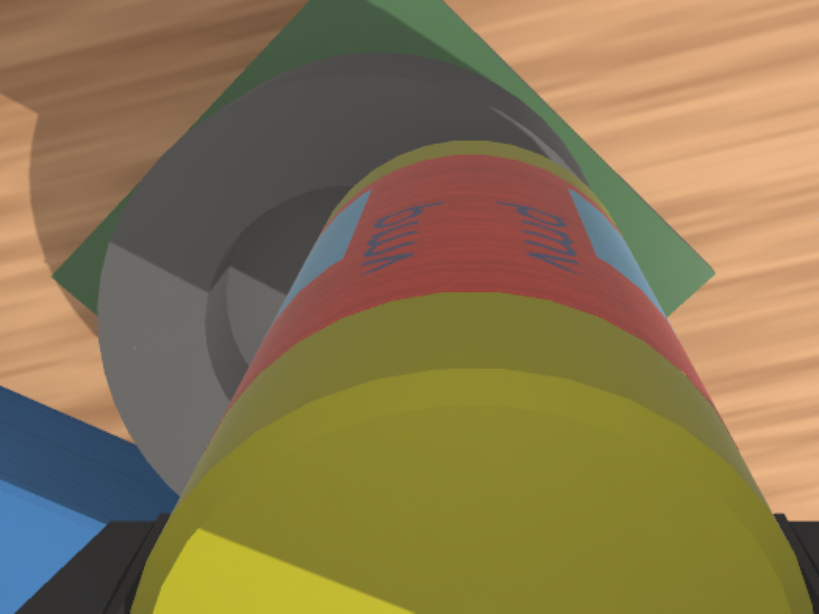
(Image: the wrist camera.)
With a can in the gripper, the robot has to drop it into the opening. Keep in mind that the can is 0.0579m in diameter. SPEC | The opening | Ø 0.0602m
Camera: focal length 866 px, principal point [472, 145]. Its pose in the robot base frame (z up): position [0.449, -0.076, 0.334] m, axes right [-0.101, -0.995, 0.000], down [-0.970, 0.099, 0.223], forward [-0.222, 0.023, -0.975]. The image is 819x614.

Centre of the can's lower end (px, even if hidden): [470, 294]
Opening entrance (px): [358, 333]
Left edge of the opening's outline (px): [206, 309]
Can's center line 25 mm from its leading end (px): [470, 357]
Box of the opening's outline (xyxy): [205, 186, 511, 468]
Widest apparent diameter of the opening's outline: 307 px
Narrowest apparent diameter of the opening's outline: 282 px
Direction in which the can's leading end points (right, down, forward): [0.00, -0.22, 0.98]
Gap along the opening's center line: 11 mm
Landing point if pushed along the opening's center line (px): [470, 272]

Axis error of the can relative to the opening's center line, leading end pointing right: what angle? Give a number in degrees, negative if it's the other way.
0

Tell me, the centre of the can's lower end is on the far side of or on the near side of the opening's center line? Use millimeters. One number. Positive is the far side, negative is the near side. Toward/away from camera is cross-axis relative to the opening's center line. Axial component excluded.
-16

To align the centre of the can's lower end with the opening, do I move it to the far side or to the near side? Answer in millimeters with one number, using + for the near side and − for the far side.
-16

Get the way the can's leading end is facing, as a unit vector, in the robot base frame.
[-0.01, 0.00, -1.00]

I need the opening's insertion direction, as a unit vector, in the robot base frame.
[0.00, 0.00, -1.00]

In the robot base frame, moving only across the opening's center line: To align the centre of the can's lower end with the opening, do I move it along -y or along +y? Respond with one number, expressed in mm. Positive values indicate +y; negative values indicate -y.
23
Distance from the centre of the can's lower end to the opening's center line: 25 mm
